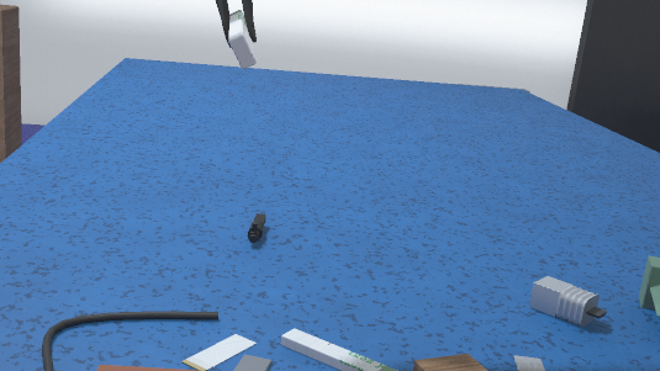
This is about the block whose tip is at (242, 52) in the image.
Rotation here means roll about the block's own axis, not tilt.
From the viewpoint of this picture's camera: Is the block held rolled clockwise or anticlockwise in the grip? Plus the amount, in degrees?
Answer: 11 degrees anticlockwise
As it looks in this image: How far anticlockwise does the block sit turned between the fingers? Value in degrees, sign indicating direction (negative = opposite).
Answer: 11
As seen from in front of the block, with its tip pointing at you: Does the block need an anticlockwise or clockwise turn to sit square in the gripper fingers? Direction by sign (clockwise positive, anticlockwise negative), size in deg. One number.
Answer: 11
